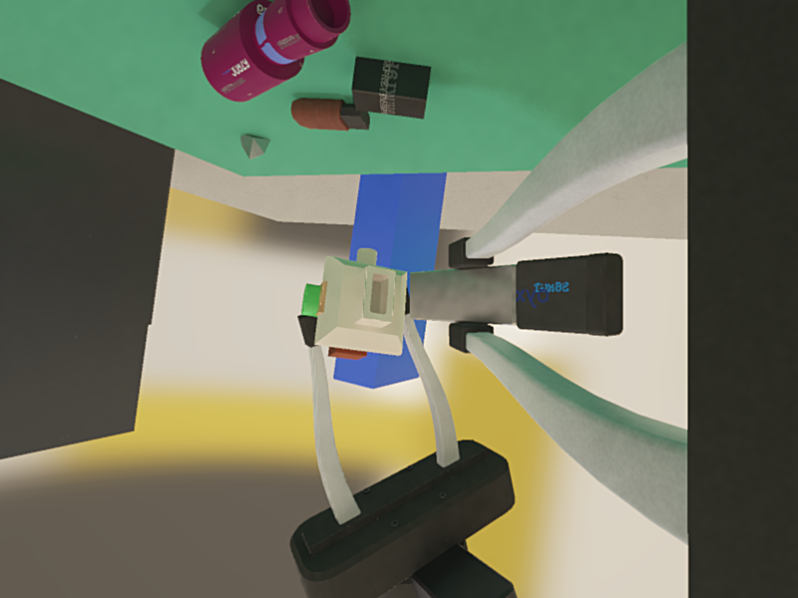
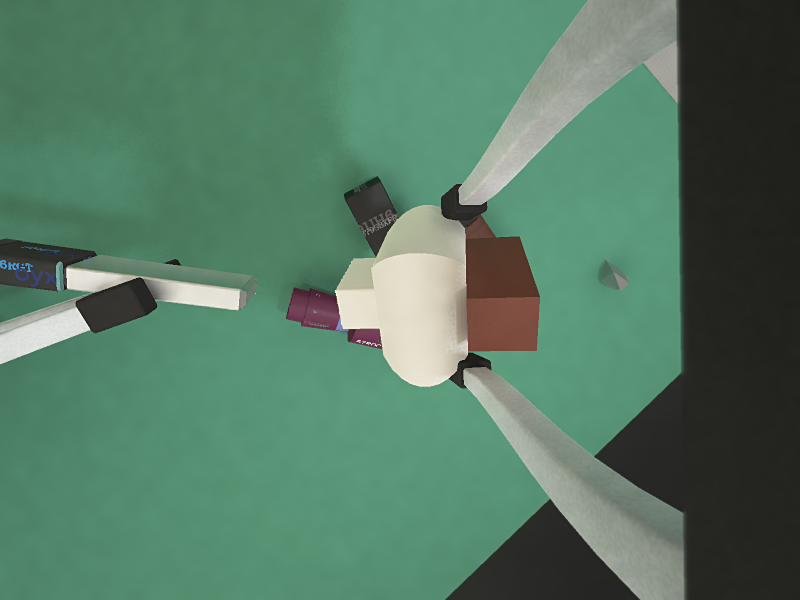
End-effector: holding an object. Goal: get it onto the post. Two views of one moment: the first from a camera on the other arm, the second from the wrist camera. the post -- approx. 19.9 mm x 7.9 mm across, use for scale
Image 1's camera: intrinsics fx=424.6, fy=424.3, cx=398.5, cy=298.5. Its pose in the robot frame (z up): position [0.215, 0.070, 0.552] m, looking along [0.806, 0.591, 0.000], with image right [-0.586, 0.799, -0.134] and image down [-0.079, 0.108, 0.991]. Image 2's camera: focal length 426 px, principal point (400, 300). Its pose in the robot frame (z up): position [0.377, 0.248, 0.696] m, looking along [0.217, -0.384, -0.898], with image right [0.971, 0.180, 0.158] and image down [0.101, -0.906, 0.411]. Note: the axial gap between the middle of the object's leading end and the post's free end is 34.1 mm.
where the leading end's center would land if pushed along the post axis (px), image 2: (253, 279)
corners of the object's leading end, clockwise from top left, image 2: (353, 257), (359, 293), (342, 330), (334, 290)
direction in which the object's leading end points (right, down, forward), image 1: [0.37, -0.24, -0.90]
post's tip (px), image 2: (251, 293)
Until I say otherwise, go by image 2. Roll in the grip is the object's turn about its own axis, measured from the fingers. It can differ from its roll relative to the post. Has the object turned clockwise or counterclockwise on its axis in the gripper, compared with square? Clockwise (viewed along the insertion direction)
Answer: counterclockwise
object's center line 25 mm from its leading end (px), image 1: (364, 305)
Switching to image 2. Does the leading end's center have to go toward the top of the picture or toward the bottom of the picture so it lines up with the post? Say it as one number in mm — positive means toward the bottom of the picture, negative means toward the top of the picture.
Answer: 5.0
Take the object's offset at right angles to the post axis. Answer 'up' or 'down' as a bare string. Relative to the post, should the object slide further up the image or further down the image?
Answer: down
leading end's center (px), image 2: (348, 292)
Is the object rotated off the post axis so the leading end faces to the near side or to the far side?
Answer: far side
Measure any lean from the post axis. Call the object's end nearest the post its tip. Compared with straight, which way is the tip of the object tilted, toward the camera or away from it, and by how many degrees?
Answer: Away from the camera, 18°
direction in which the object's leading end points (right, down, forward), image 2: [-0.99, 0.03, 0.16]
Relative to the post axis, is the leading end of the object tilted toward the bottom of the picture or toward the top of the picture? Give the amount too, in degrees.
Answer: 9° down
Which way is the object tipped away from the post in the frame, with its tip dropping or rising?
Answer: dropping
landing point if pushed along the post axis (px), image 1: (423, 292)
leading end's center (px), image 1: (379, 293)
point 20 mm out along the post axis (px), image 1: (387, 295)
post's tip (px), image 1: (414, 295)
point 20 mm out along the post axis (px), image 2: (308, 300)
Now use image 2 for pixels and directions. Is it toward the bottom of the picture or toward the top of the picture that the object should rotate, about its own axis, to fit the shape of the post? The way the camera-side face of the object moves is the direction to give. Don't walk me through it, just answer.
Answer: up
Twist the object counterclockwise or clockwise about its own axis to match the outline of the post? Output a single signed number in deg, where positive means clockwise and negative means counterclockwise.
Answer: 12
